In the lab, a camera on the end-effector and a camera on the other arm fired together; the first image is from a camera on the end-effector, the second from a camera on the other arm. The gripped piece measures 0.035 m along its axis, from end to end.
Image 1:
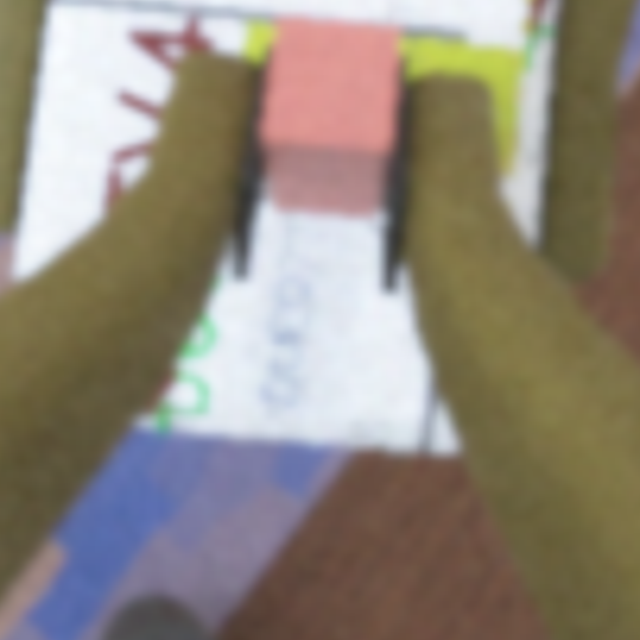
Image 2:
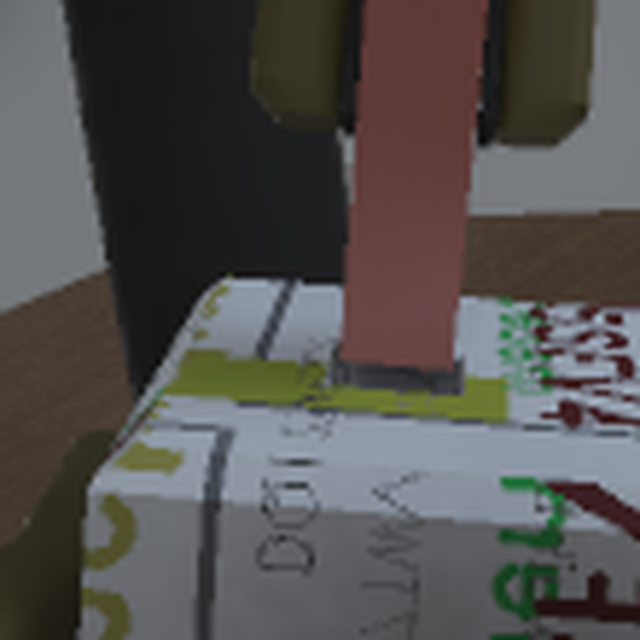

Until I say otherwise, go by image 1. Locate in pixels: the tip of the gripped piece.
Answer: (329, 165)

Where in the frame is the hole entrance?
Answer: (330, 147)

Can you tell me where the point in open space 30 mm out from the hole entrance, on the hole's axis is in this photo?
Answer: (328, 160)

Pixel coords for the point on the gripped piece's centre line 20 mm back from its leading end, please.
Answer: (331, 122)

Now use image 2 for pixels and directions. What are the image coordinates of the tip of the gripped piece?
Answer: (399, 339)

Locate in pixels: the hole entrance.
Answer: (397, 369)

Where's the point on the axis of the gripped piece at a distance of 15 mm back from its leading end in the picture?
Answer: (415, 146)

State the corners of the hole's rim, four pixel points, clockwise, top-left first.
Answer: (339, 345), (461, 355), (459, 394), (328, 384)

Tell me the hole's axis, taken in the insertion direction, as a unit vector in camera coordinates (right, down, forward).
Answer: [-0.09, 0.98, 0.17]

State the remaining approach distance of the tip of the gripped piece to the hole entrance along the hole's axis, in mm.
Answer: 1.8 mm

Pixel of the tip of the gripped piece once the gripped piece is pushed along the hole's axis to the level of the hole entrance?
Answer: (397, 363)

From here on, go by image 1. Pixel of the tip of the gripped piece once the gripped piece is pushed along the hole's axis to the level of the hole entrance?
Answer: (329, 164)

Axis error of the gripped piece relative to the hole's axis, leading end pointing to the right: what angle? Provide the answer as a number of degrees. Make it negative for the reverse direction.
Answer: -1

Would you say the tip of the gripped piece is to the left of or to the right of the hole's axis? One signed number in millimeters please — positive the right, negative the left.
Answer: -0.1

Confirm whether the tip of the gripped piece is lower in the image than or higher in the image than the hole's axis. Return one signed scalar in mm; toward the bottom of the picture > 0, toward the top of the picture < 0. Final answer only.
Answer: 1.4

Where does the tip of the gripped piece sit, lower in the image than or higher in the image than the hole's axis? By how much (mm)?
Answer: 1.4 mm lower

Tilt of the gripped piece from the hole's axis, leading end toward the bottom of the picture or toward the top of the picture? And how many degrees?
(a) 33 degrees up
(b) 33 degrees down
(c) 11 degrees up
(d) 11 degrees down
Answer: d

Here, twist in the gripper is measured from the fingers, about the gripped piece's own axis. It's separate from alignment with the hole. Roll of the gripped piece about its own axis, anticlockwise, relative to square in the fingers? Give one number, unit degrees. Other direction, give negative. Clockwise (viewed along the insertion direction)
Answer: 0
